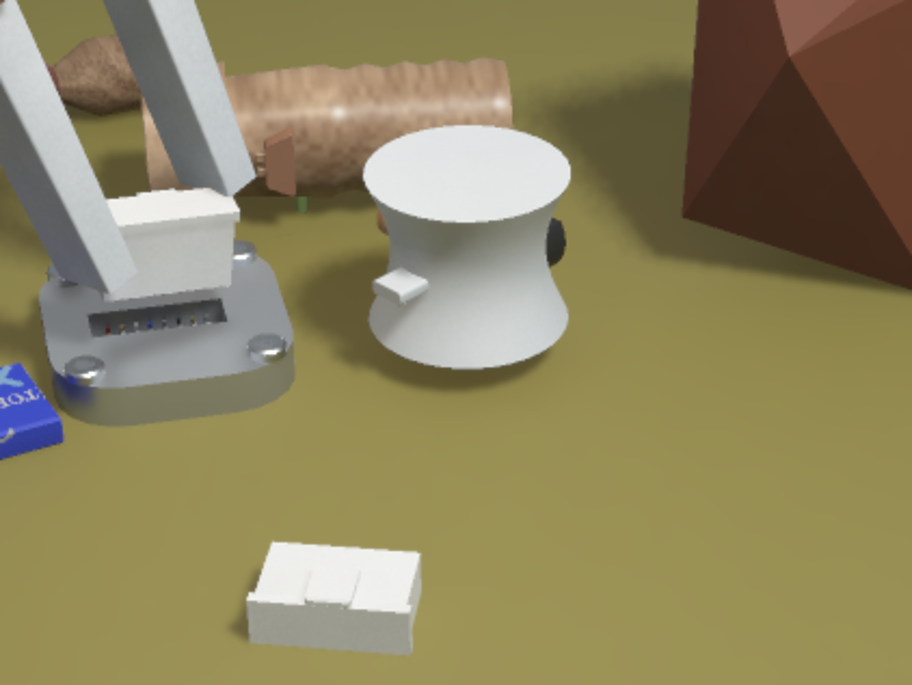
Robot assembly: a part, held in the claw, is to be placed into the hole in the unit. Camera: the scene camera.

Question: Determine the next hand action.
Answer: Swing the part's back end 6.4 degrees left and 6.2 degrees away from the camera, pivoting on its leading end. Roll it 9.5 degrees clockwise, as seen from its back end. Shift the part 1.3 mm left and 2.6 mm towards the camera. Then guide it straight in.
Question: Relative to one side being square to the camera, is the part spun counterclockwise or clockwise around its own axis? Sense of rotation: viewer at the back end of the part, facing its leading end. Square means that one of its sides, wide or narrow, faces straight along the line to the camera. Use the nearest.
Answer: counterclockwise
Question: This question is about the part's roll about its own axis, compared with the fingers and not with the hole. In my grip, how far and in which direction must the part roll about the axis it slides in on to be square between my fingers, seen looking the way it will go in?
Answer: 28.1° counterclockwise
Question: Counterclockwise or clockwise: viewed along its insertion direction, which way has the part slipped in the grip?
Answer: It has slipped clockwise in the grip.
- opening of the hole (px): (157, 317)
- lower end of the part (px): (161, 282)
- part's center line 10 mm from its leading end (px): (163, 234)
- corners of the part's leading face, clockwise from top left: (91, 278), (217, 262), (230, 286), (103, 303)
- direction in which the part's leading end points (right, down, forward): [-0.12, 0.73, 0.68]
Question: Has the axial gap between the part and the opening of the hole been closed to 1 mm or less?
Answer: no
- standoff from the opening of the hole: 5.5 mm
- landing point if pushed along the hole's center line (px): (163, 309)
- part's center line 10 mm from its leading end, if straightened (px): (156, 231)
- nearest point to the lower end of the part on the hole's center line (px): (154, 290)
